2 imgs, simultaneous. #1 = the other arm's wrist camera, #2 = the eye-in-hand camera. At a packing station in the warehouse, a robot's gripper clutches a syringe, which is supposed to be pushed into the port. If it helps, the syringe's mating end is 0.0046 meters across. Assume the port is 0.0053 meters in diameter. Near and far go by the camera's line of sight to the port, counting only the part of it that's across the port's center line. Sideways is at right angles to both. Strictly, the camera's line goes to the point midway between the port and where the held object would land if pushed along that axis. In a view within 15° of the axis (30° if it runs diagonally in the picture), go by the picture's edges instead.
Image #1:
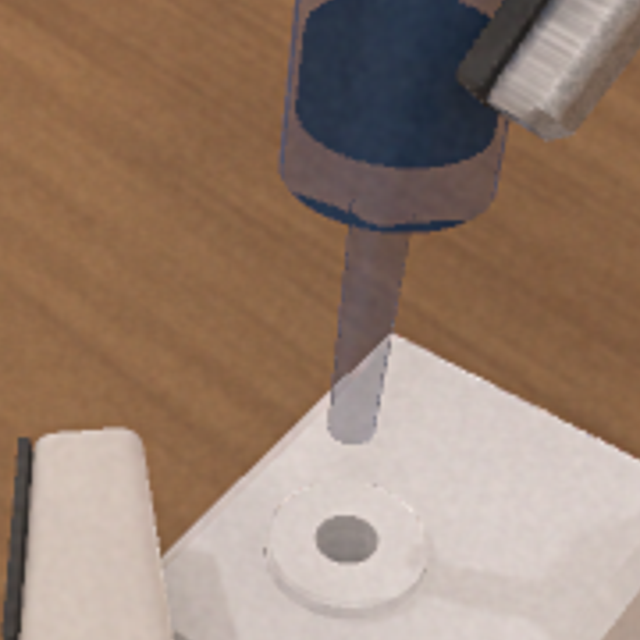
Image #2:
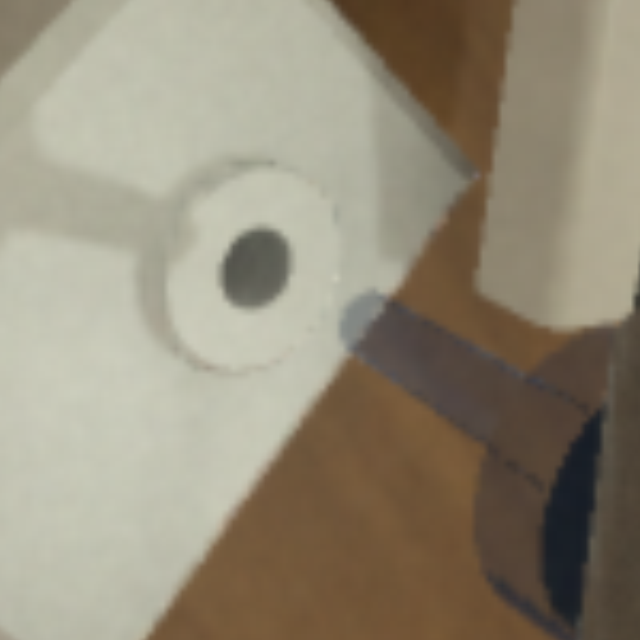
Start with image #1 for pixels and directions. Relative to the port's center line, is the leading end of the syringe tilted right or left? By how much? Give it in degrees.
left, 2 degrees

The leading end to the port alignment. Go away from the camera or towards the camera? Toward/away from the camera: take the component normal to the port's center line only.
towards

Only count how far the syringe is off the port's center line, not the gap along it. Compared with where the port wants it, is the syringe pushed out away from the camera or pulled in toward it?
Pushed out

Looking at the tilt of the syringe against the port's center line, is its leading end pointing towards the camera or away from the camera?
towards
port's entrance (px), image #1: (346, 539)
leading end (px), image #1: (351, 429)
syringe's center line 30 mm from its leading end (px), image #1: (398, 95)
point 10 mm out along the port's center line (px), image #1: (354, 458)
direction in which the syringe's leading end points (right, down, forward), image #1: [-0.04, 0.78, 0.62]
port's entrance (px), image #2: (256, 268)
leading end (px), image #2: (365, 321)
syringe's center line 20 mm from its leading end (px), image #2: (555, 441)
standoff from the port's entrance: 12 mm
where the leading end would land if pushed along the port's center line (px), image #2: (259, 285)
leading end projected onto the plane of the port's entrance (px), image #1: (341, 528)
